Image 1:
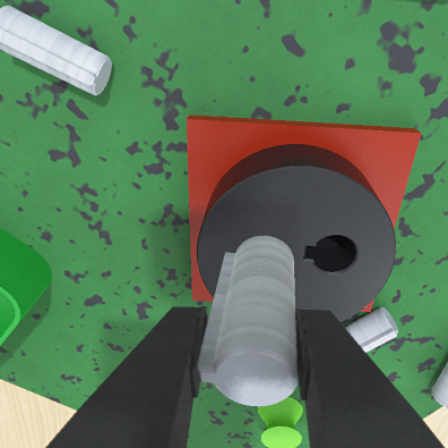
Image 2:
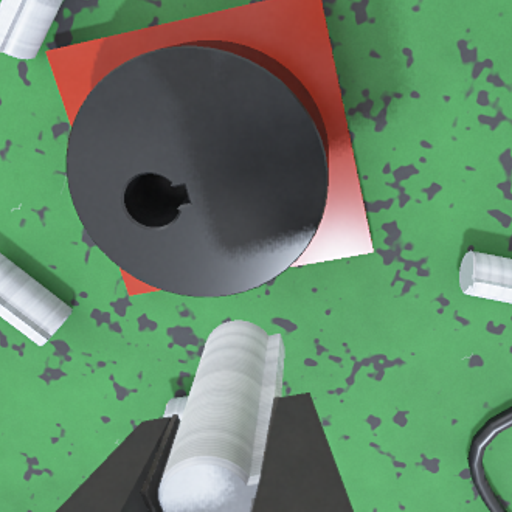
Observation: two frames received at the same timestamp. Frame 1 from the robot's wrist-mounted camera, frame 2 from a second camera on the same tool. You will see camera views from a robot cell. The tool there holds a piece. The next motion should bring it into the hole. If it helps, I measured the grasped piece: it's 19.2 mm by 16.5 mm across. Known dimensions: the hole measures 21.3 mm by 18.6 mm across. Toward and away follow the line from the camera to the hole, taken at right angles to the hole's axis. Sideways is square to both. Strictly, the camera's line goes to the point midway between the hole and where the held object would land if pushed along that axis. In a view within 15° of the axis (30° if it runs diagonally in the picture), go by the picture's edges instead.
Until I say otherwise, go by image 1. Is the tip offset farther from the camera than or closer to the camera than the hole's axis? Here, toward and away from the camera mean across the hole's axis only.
closer
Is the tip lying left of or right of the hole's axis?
left
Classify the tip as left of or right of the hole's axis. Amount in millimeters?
left, 23.3 mm
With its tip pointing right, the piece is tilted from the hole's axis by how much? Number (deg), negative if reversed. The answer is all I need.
2.7
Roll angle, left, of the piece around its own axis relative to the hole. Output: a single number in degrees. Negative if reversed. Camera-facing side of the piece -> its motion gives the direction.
2.2
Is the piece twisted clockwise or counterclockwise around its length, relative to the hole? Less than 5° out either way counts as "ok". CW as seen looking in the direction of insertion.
ok
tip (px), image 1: [264, 259]
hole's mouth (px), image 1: [334, 255]
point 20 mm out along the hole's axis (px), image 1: [342, 284]
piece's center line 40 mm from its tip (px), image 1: [253, 379]
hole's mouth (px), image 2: [151, 201]
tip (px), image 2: [239, 348]
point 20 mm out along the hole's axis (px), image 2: [127, 227]
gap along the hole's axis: 46.1 mm
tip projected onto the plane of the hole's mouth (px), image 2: [264, 258]
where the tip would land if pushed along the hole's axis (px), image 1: [264, 192]
